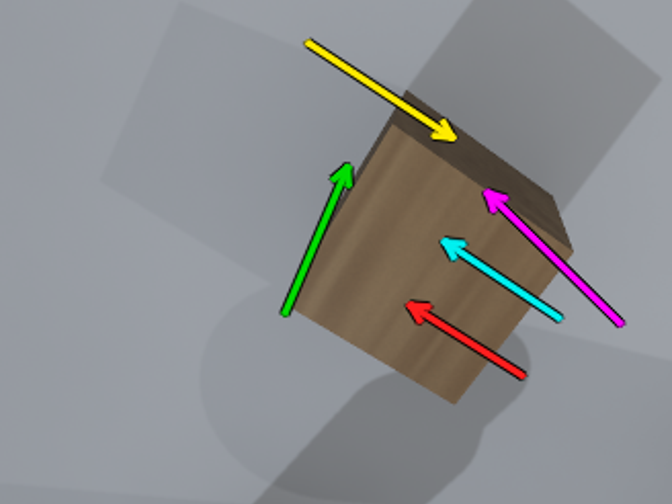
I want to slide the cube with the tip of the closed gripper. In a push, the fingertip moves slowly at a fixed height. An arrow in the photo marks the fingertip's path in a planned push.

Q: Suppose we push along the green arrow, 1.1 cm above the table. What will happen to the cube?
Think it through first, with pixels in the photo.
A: The push goes from [285, 313] to [347, 167].
In the photo, it goes mostly up.
The center of mass is at [430, 245]. Projected to the push's height, it's at [431, 230].
The push's line passes left of the center of mass.
Pushing up, left of the center of mass, turns it clockwise.
Answer: It slides, and turns clockwise by about 50° (seen from above).
